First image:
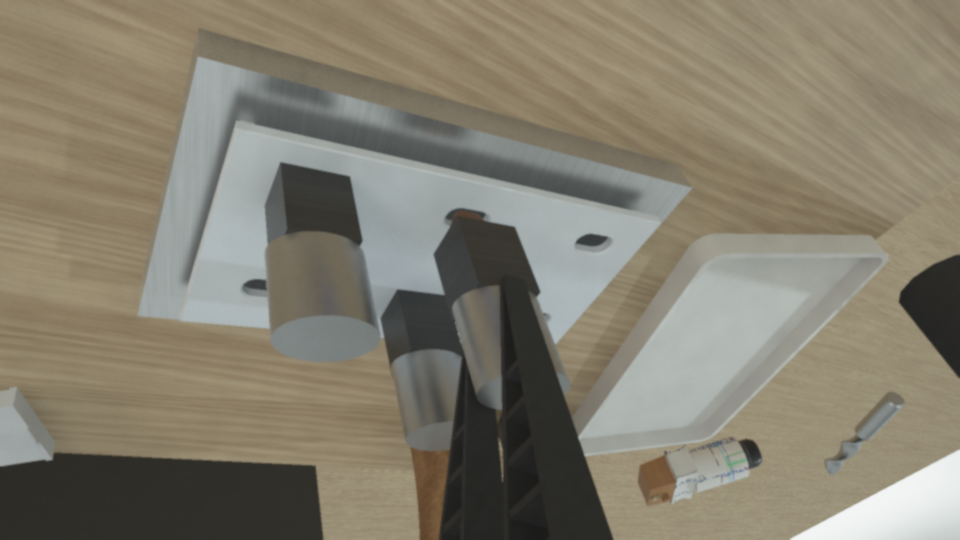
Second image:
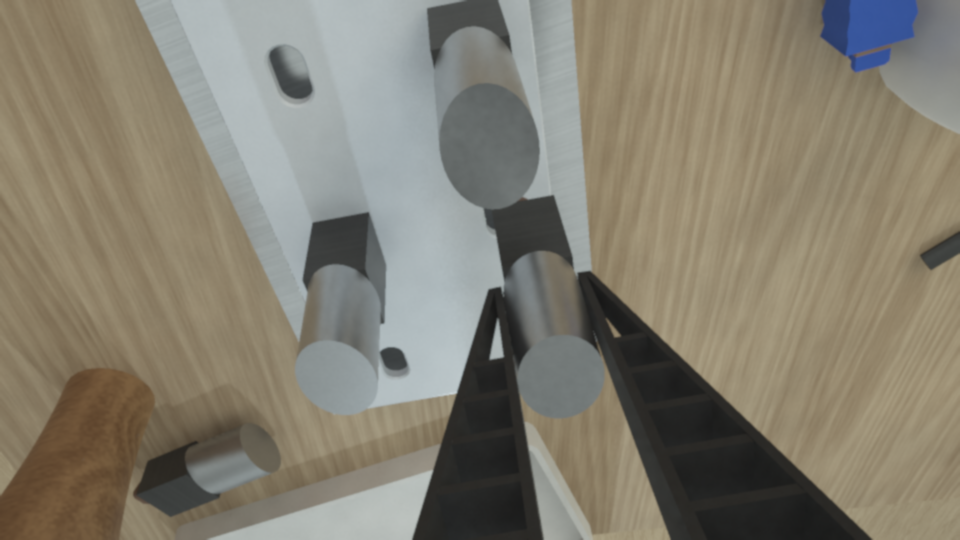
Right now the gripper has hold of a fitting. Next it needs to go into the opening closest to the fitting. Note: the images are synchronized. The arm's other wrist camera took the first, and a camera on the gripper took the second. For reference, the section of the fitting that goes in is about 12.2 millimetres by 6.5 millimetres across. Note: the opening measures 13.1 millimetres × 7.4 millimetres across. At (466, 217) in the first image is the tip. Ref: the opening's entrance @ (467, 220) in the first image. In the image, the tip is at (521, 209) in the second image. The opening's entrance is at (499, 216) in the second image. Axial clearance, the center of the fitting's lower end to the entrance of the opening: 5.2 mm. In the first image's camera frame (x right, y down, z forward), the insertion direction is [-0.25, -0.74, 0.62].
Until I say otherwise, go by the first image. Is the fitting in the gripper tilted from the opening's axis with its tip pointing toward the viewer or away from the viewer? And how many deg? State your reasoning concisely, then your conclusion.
Tip at (466, 217)
30 mm back along its center line: (495, 305)
If it were straight, that would be at (496, 305)
The difference has a component of 0.2 px away from the viewer
At about 2.44 px/mm, that's 0.2 / 2.44 = 0.1 mm
Its back end leans asin(0.1 / 30) = 0° that way
So: 0°
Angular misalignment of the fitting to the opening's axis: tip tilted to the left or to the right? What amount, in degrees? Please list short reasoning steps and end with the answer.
Tip at (466, 217)
30 mm back along its center line: (495, 305)
If it were straight, that would be at (496, 305)
The difference has a component of 0.1 px to the left
At about 4.22 px/mm, that's 0.1 / 4.22 = 0.0 mm
Its back end leans asin(0.0 / 30) = 0° that way
So: 0°
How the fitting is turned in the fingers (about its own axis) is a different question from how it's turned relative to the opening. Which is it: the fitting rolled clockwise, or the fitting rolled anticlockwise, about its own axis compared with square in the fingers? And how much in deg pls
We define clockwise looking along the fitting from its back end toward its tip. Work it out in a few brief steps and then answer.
Across its tip, its midline runs from (454, 214) to (478, 219)
Square in the fingers, that would run from (454, 214) to (478, 219)
So it's rolled about 0°
So: 0°
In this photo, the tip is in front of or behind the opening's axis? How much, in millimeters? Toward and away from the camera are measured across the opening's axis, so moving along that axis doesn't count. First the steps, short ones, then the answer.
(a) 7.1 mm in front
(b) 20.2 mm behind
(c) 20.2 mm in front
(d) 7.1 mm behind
The first image: tip at (466, 217), opening at (467, 220)
The second image: tip at (521, 209), opening at (499, 216)
Let g be the gap along the axis, d the offset away from the first image's camera, and s the offset to the right in the first image
s ≈ 0.0 mm
In the first image it looks -1.0 mm out along the axis: 0.74 g + 0.68 d = -1.0
In the second image it looks 5.5 mm across the axis (right is positive): -0.78 d + 0.63 s = 5.5
Solving: g = 5.1 mm, d = -7.1 mm
So: a
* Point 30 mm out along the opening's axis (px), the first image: (495, 304)
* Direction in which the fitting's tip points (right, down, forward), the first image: [-0.25, -0.75, 0.62]
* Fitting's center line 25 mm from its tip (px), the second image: (537, 276)
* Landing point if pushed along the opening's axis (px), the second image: (519, 197)
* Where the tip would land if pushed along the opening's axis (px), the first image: (461, 203)
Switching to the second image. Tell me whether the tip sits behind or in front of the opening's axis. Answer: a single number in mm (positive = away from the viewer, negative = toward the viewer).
-4.3
